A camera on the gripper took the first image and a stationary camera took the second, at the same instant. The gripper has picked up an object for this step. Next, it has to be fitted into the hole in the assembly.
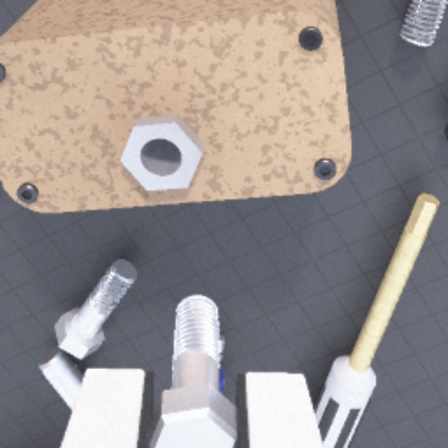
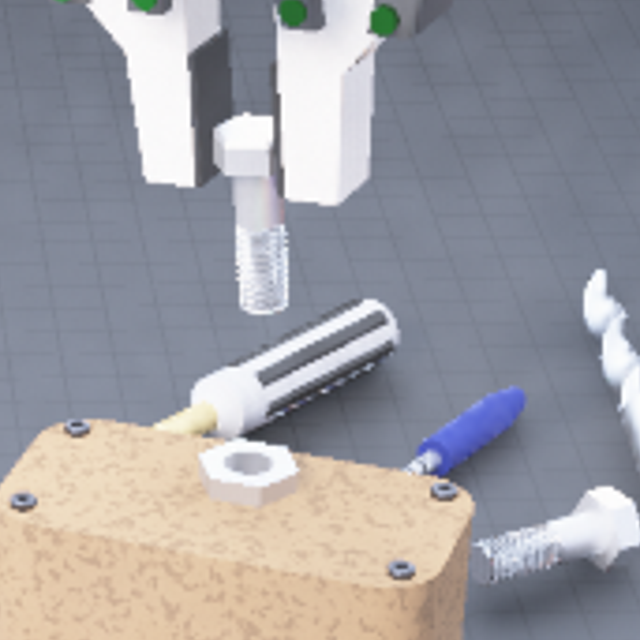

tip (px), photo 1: (197, 311)
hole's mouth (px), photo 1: (161, 157)
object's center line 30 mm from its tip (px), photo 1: (193, 442)
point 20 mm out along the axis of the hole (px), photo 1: (142, 214)
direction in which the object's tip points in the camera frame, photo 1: [0.00, -0.37, 0.93]
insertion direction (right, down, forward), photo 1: [0.11, -0.39, 0.92]
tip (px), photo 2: (264, 305)
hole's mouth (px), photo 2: (248, 462)
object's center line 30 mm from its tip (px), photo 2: (254, 132)
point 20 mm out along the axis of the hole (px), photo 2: (254, 349)
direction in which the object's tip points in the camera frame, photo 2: [0.10, 0.87, 0.48]
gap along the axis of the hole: 16.0 mm
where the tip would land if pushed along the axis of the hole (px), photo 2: (259, 393)
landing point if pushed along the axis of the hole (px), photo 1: (206, 259)
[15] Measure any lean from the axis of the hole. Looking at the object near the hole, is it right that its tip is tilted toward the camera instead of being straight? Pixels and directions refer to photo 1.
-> No
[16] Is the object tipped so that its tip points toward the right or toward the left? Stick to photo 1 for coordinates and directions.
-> Its tip points toward the left.
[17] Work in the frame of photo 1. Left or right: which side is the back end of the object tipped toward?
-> Right
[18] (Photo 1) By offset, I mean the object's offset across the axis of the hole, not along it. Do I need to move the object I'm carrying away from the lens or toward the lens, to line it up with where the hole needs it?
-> I need to move it toward the lens.
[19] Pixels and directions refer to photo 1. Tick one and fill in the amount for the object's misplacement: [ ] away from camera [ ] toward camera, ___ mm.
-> Away from camera, 20.7 mm
